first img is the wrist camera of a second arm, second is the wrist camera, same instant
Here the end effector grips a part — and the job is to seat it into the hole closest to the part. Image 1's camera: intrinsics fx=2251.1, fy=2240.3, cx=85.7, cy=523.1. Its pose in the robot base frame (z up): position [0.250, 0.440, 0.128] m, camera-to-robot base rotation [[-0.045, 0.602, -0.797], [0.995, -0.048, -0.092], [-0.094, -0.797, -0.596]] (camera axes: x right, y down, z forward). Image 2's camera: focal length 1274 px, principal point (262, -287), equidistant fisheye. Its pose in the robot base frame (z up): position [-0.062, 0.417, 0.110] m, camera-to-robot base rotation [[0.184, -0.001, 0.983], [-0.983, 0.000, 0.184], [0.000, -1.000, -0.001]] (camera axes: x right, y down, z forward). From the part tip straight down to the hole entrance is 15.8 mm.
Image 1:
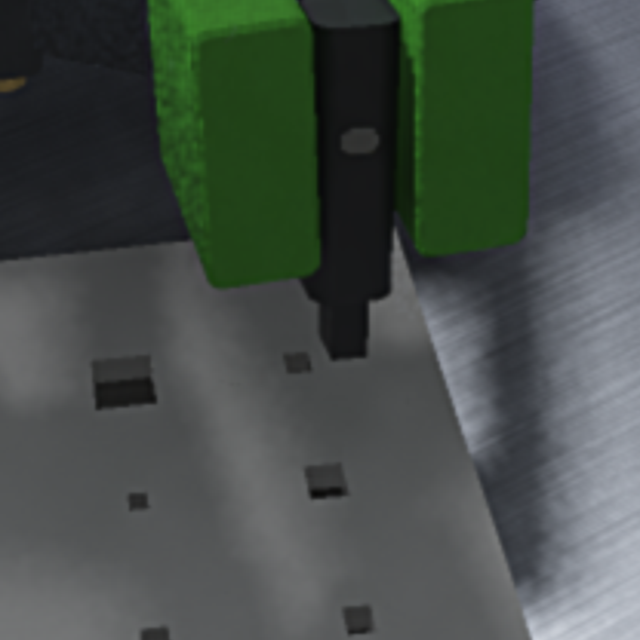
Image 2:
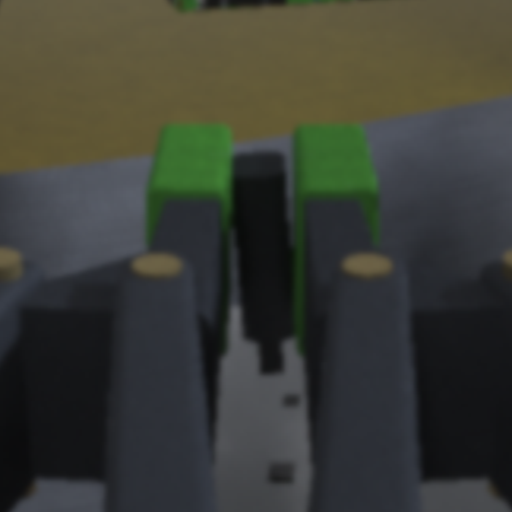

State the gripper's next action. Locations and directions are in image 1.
Swing the part's rear end 3° left and 4° closer to the camera, pivoting on its tip. Twist it 5° clockwise, as seen from its rear end. Shift the part 2 mm left and 2 mm farther from the camera. Then guide it straight in.
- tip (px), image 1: (342, 346)
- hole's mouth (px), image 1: (325, 481)
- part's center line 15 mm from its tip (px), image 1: (346, 184)
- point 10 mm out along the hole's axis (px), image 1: (322, 388)
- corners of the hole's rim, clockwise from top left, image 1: (302, 466), (341, 462), (349, 495), (310, 500)
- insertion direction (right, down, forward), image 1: [0.09, 0.80, 0.60]
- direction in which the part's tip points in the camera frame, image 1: [0.04, 0.84, 0.54]
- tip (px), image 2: (271, 365)
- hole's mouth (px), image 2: (281, 472)
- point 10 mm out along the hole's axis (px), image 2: (282, 411)
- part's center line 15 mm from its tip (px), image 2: (264, 268)
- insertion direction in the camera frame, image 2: [0.00, 1.00, 0.00]
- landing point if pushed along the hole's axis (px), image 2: (271, 462)
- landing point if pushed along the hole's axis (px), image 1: (347, 495)
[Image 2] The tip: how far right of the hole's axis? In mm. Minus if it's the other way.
-1
